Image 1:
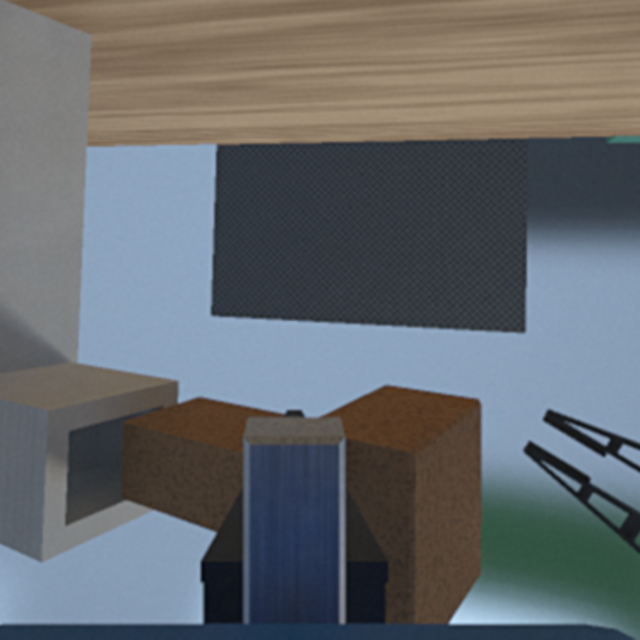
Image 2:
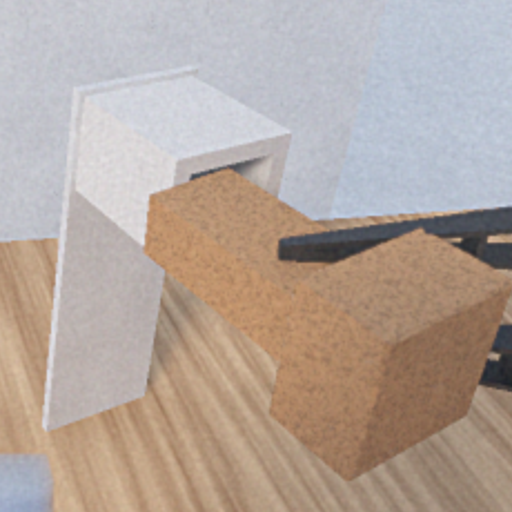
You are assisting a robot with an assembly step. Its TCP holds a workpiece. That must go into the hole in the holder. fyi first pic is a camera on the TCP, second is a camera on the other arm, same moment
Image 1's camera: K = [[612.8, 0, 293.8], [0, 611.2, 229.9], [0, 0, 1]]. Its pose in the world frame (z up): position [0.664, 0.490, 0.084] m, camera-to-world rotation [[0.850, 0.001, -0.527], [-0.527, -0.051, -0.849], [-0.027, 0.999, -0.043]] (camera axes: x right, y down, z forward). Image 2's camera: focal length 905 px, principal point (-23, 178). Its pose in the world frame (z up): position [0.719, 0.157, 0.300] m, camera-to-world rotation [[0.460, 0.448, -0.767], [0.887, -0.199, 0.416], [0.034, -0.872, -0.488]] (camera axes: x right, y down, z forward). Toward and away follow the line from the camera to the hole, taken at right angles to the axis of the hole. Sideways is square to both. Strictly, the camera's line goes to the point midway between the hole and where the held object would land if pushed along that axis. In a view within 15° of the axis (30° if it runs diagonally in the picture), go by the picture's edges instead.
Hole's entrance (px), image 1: (118, 460)
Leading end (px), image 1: (163, 443)
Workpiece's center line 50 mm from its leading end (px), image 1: (293, 479)
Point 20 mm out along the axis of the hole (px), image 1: (168, 474)
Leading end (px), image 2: (186, 210)
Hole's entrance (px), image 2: (226, 196)
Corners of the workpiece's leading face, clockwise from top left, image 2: (149, 194), (228, 168), (220, 225), (143, 253)
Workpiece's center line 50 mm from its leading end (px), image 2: (299, 290)
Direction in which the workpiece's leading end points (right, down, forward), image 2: [-0.49, -0.44, 0.76]
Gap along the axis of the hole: 0.7 mm
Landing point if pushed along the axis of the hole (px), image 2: (185, 209)
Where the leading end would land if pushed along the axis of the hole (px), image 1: (161, 443)
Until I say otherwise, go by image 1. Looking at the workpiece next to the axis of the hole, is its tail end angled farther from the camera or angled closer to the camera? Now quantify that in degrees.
Closer, 2 degrees
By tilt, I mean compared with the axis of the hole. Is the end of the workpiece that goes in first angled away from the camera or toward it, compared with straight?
away
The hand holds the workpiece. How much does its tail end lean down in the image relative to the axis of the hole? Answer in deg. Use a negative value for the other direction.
1
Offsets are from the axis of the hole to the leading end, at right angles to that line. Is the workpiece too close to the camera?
No.
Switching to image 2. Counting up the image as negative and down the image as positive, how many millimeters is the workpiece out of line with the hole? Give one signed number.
+11.7 mm
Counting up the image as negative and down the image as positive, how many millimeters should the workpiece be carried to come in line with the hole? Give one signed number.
-11.7 mm
